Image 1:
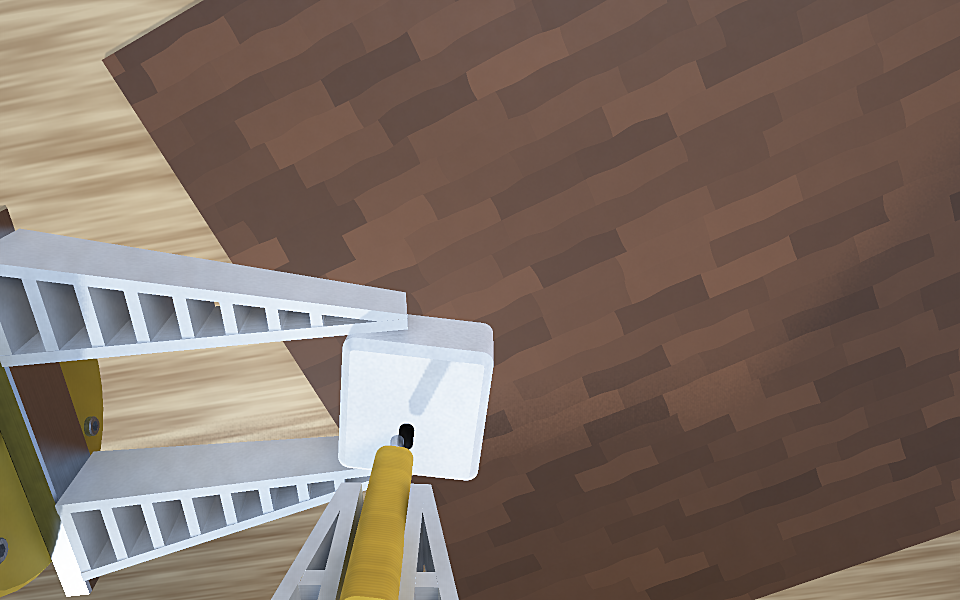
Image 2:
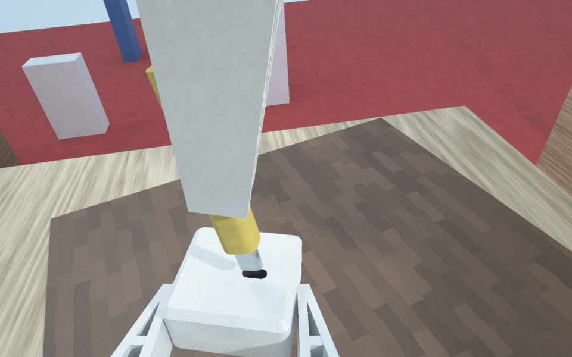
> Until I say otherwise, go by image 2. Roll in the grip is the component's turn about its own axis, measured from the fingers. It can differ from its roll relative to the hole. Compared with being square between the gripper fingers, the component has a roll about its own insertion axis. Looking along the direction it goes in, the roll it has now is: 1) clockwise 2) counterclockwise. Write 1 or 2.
1
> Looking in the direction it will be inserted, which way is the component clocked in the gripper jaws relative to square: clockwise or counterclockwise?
Clockwise
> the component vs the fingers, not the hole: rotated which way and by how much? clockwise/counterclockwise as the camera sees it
clockwise, 8°
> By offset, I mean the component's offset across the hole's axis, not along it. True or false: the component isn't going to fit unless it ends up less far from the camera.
False
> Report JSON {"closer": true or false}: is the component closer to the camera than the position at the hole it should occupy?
{"closer": true}
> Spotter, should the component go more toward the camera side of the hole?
No
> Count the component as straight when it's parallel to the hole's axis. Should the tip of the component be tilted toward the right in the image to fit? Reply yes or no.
no
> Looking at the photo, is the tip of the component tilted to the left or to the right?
To the right.
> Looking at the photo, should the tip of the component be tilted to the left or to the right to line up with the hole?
To the left.
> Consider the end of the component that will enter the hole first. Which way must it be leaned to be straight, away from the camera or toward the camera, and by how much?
Away from the camera, 6°
